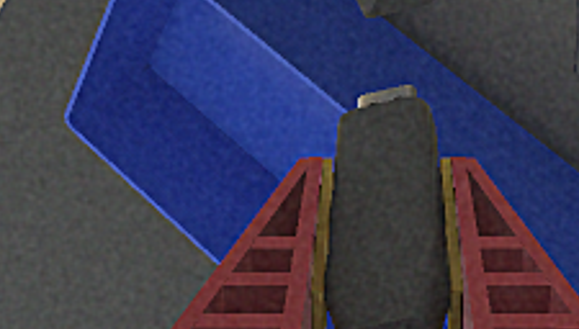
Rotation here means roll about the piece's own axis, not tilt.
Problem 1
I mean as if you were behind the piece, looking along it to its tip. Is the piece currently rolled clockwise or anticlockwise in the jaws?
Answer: anticlockwise
